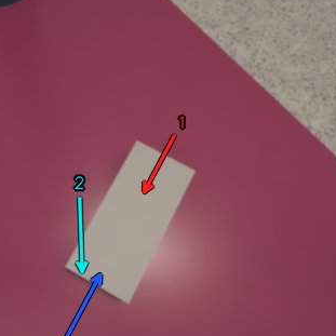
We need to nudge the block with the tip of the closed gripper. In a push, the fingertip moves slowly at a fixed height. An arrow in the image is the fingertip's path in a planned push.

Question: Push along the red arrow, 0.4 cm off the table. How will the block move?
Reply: It slides along with almost no turn.
